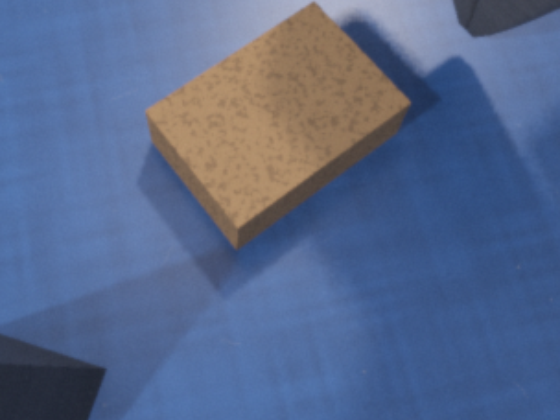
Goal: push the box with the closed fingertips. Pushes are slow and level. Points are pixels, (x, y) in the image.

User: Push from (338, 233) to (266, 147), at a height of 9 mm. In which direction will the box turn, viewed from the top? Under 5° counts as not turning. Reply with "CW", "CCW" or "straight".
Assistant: CW
